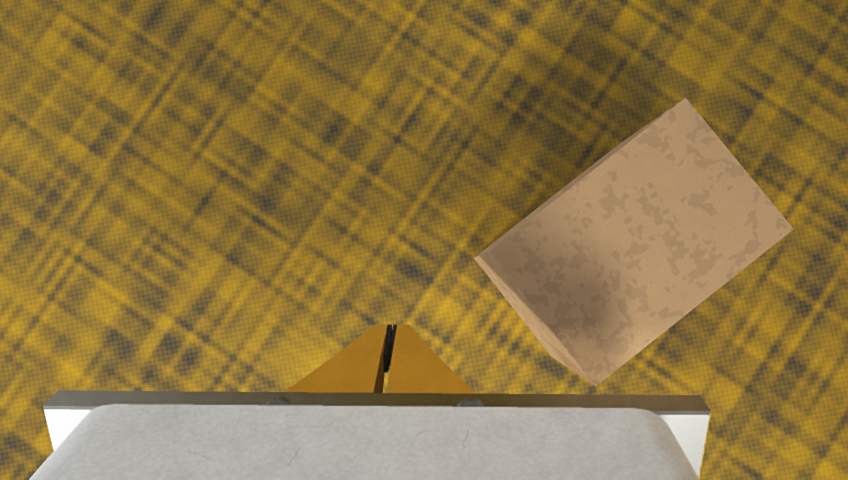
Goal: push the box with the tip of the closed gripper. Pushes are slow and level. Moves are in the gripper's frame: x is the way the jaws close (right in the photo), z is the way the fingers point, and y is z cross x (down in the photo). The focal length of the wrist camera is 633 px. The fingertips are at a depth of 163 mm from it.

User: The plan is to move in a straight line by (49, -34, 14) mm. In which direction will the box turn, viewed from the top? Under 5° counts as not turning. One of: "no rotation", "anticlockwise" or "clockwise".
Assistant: clockwise

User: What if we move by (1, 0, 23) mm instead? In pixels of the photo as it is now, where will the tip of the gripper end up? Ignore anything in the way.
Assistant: (401, 295)

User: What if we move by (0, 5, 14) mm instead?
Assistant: (395, 326)

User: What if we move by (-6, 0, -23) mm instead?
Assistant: (359, 381)

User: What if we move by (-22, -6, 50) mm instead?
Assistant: (336, 243)

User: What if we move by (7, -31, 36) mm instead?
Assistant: (422, 181)

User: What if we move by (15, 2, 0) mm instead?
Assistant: (451, 339)

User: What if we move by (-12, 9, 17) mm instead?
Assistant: (356, 331)

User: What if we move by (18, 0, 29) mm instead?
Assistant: (459, 287)
